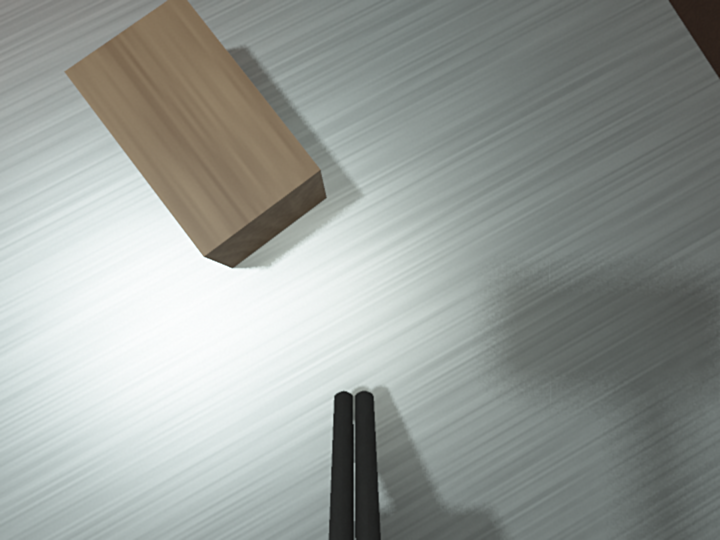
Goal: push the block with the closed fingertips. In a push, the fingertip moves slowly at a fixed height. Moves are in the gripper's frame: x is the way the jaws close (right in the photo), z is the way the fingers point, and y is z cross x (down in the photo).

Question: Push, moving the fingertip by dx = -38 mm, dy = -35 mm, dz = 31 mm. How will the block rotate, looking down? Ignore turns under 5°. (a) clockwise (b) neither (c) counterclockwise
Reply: a
